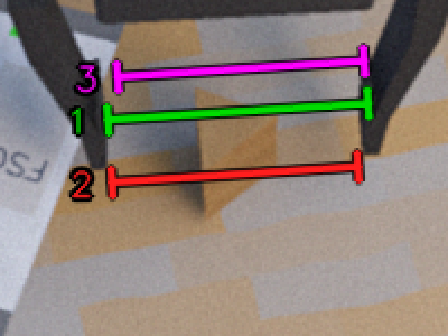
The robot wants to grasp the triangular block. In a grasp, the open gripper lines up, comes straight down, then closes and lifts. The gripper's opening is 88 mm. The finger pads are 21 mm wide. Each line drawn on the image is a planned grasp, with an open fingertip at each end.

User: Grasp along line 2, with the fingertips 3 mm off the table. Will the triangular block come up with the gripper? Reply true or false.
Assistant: true
